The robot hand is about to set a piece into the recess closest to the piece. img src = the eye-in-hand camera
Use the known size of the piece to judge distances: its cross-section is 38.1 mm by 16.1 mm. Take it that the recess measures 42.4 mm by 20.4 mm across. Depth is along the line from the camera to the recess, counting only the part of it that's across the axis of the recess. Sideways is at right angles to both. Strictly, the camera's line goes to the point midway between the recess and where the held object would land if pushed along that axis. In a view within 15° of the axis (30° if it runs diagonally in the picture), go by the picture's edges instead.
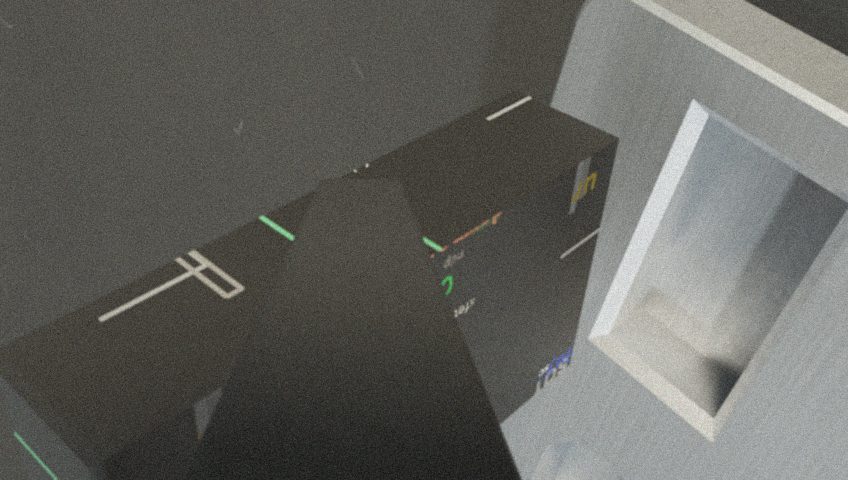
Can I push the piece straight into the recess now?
Not yet. Swing the piece's back end 3° up in the image, pivoting on its leading end. Twist it 8° clockwise, as seen from its back end. Shift the piece 17 mm down in the image and 7 mm towards the camera. Then push it straight in.
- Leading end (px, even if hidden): (547, 233)
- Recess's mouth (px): (703, 284)
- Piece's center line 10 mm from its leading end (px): (502, 263)
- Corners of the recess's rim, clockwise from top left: (700, 119), (842, 210), (706, 425), (601, 338)
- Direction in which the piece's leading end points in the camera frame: [0.68, -0.41, 0.61]
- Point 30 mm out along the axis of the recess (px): (565, 386)
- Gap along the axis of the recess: 12 mm
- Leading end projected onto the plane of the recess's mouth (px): (602, 201)
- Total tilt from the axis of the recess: 4°
